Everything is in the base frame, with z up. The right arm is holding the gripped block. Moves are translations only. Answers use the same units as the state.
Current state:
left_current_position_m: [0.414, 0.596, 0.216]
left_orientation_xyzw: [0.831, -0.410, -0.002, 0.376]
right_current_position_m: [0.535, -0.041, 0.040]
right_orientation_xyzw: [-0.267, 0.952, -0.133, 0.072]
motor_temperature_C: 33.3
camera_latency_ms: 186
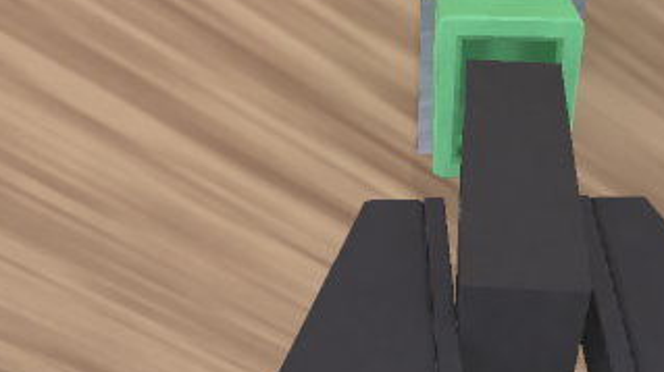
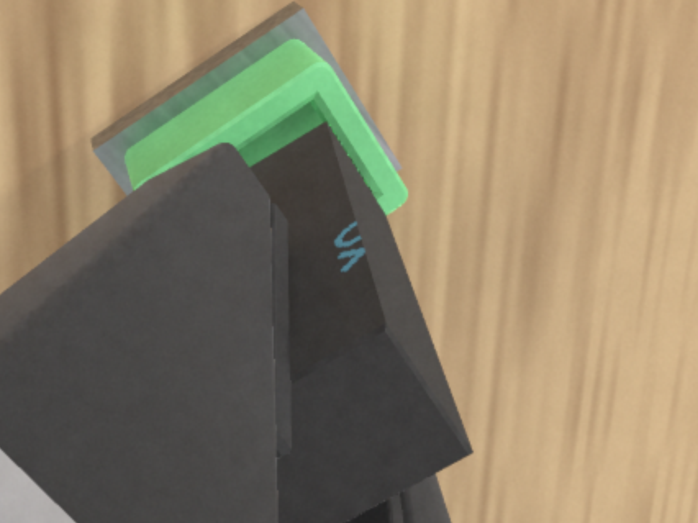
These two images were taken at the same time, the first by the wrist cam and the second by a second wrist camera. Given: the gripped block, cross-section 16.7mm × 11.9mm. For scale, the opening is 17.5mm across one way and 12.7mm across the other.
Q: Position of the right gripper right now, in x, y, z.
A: [0.535, -0.041, 0.040]

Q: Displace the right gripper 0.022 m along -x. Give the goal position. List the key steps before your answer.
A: Now at [0.535, -0.041, 0.040]
Move by [-0.022, 0.000, 0.000]
x: 0.535 - 0.022 = 0.513
y: -0.041 + 0.000 = -0.041
z: 0.040 + 0.000 = 0.040
=> [0.513, -0.041, 0.040]
